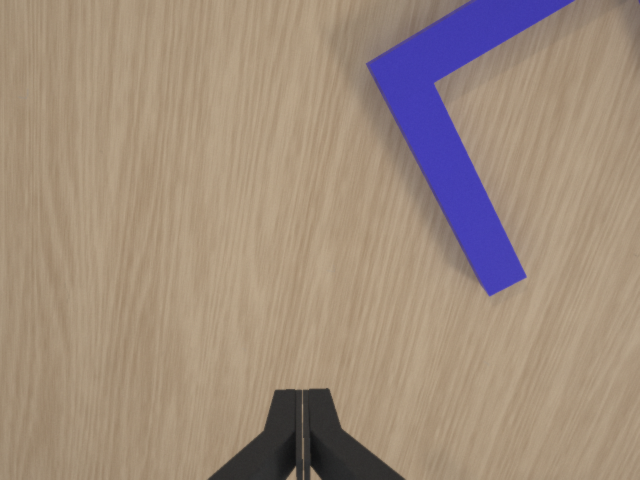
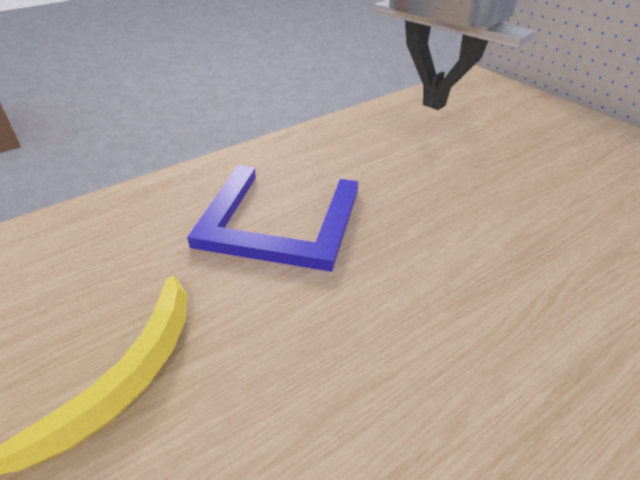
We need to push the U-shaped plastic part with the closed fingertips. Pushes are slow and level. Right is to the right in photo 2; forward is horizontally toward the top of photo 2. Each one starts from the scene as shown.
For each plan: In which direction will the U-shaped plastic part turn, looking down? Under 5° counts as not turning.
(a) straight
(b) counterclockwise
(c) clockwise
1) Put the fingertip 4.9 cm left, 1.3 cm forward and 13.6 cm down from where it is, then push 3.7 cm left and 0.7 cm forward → a
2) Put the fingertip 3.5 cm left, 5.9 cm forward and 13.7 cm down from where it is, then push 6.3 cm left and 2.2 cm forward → b
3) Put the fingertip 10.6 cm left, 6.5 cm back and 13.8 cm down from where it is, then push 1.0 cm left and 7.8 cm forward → b
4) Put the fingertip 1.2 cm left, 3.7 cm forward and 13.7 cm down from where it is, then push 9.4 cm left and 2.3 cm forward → b
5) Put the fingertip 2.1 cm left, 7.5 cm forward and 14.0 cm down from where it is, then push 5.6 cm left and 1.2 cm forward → b
